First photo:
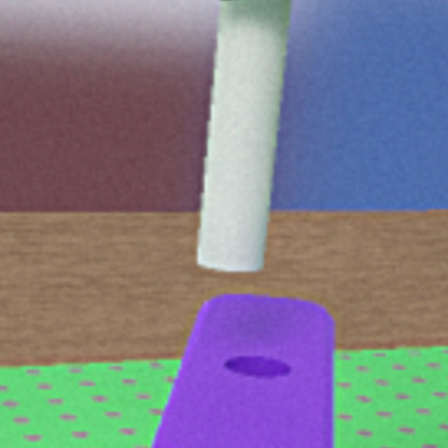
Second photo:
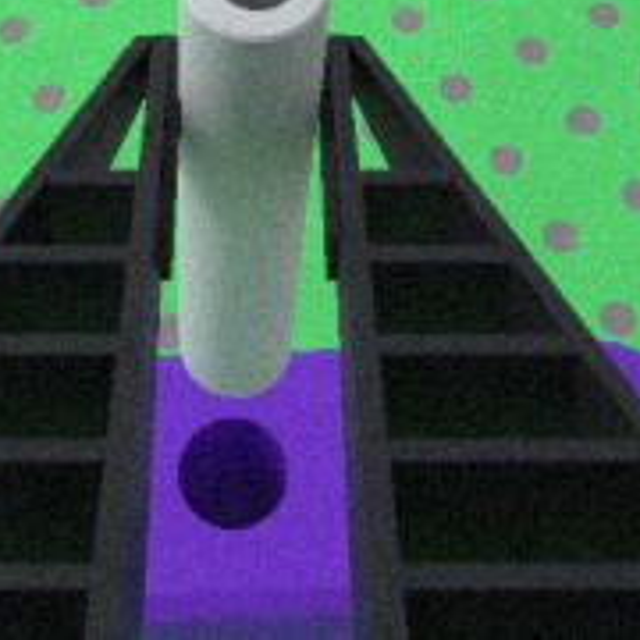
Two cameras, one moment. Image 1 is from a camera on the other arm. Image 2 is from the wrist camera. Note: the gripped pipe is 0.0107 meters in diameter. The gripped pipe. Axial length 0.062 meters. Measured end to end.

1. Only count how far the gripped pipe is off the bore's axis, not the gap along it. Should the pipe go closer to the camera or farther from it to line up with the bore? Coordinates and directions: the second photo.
Closer

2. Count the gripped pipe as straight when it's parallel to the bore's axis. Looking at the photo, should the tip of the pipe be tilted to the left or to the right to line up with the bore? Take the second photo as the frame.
To the right.

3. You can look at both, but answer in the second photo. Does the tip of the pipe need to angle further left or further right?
Further right
